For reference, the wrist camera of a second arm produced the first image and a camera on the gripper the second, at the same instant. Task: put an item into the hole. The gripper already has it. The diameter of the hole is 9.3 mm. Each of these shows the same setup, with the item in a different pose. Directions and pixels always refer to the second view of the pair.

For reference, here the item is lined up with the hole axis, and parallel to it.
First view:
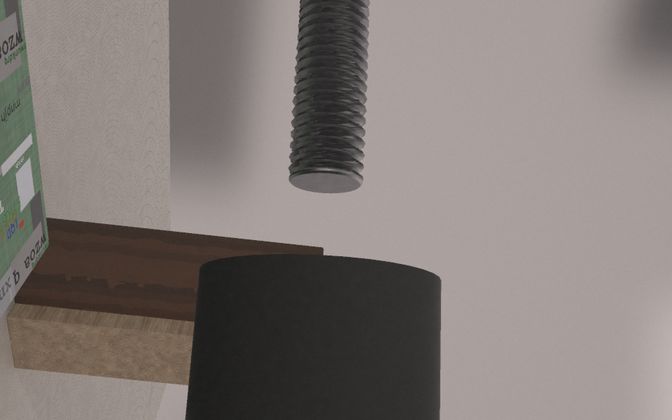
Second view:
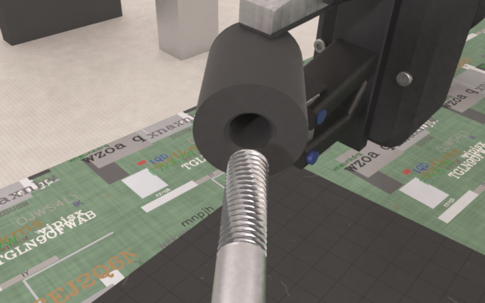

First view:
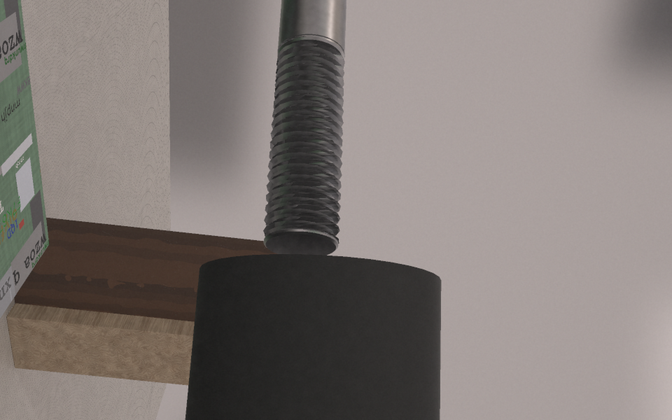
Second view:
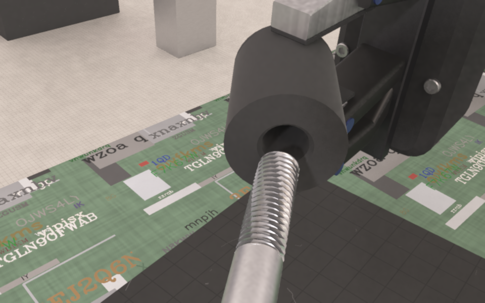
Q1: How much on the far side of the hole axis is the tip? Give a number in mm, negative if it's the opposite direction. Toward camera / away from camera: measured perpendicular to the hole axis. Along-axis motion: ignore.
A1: 2.0

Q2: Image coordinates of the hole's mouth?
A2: (285, 147)

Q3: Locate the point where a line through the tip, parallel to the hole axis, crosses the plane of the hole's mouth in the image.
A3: (278, 155)

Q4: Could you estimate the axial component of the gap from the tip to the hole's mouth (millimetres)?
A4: 3.3

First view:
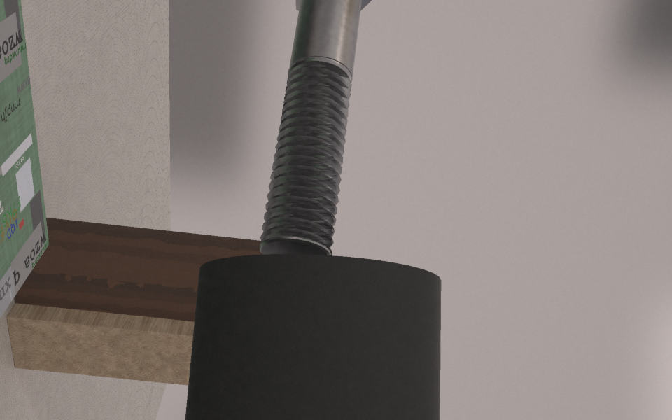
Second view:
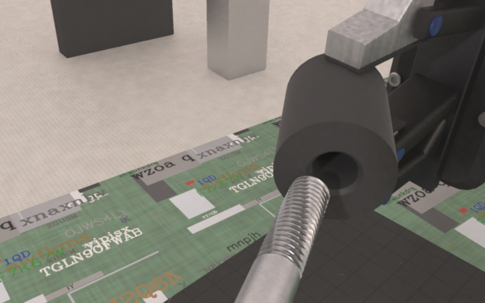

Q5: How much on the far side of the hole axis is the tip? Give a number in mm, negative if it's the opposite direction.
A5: 2.4

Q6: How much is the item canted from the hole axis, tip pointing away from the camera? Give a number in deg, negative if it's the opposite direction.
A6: 5

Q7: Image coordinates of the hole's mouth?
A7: (334, 173)

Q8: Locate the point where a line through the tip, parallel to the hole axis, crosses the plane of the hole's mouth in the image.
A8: (310, 182)

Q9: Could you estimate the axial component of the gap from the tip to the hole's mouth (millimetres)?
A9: 3.0

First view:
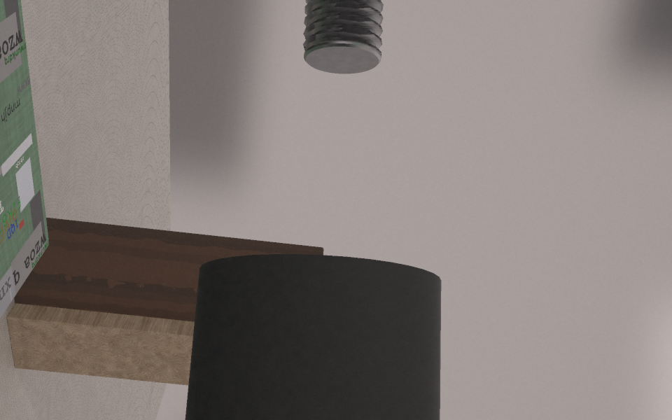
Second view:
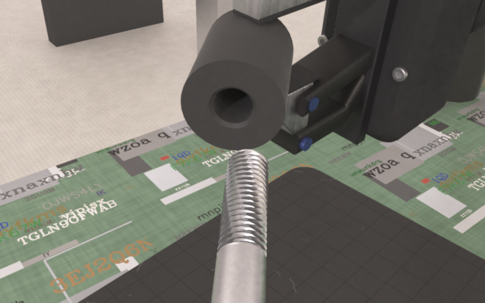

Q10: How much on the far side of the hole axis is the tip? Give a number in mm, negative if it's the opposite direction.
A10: -2.0

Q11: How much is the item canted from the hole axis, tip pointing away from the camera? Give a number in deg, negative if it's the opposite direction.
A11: 0

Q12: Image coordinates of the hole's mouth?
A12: (232, 108)

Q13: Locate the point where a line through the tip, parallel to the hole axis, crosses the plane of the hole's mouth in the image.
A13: (260, 107)

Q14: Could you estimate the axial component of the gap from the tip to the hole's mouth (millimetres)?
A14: 20.8
